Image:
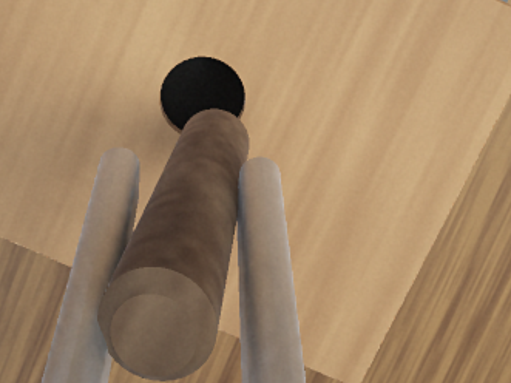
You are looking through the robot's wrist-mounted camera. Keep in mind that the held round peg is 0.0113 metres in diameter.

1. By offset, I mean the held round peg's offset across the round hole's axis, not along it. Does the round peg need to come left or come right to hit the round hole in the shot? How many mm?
Left, 2 mm
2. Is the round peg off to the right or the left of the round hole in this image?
The right
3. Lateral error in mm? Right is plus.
2 mm
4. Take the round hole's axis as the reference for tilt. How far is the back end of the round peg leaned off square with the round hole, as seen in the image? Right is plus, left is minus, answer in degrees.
-7°
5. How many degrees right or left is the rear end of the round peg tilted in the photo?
7° left.
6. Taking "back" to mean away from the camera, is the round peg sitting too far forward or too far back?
too far back
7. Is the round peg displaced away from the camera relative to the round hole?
Yes
